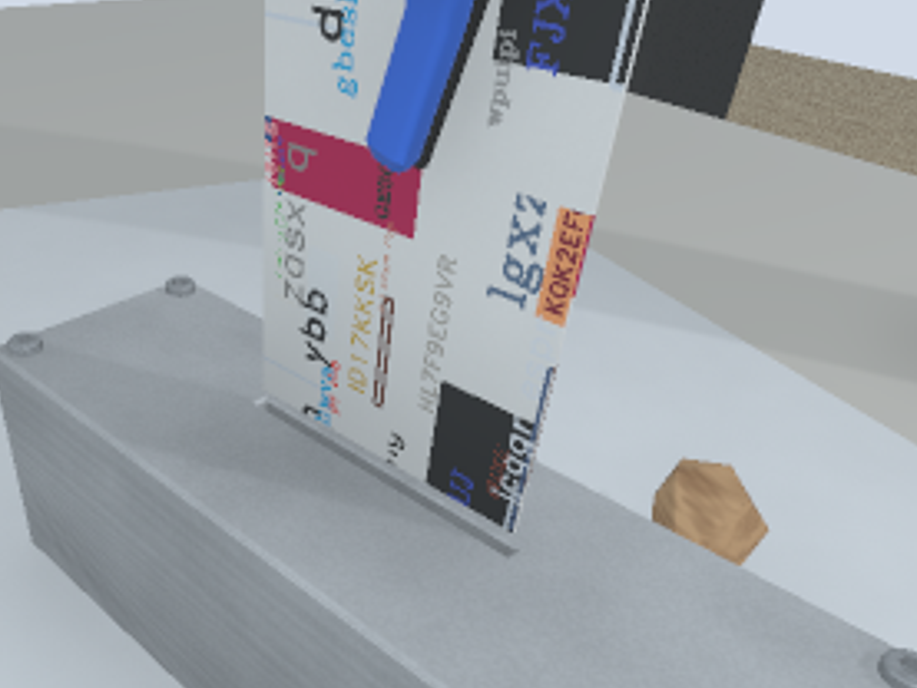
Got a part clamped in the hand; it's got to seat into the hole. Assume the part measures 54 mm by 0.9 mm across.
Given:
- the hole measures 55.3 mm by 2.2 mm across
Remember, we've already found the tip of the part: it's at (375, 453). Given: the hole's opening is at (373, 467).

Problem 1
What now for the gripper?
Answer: It's lined up and straight, so push it straight in.

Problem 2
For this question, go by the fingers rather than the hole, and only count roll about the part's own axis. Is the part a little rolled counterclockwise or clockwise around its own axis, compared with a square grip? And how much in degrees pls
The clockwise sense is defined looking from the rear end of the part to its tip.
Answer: 1° counterclockwise

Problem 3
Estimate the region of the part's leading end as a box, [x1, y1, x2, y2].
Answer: [267, 391, 507, 529]

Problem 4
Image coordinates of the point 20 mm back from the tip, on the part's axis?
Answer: (387, 347)

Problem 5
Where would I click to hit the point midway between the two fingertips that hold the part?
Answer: (412, 155)

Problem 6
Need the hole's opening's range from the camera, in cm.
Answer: 14.1 cm

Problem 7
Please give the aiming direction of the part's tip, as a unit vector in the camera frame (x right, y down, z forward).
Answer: [-0.03, 0.80, 0.60]

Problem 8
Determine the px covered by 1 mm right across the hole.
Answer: 6.0

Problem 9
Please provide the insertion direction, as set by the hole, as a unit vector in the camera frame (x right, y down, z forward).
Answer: [-0.02, 0.80, 0.60]

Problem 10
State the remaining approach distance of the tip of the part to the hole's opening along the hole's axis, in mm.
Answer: 3 mm

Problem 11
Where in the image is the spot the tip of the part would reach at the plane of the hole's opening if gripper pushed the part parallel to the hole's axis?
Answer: (374, 466)

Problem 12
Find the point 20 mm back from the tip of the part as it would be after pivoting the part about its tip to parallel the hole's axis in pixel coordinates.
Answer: (386, 347)
